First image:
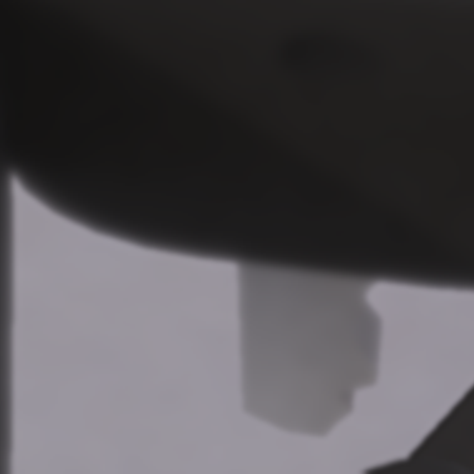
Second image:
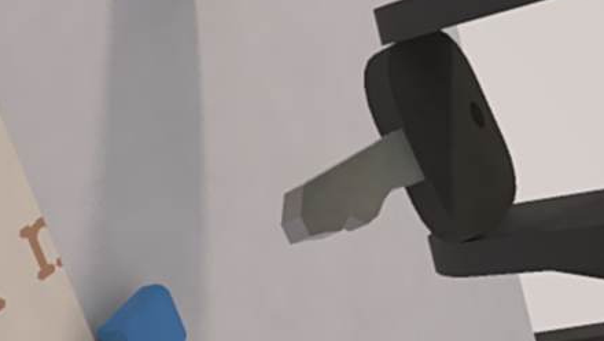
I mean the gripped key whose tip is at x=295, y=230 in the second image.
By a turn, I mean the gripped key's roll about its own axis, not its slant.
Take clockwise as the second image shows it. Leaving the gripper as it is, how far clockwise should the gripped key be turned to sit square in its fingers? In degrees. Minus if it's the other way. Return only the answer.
11.5
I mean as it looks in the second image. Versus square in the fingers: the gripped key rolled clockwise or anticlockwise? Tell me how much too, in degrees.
anticlockwise, 11.5 deg
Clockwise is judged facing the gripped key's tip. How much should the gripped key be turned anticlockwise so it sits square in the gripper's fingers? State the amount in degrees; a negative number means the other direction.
-11.5
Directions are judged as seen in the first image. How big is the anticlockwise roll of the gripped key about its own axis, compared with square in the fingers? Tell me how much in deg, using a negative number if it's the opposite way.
-11.5
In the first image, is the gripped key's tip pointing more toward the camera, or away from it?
away
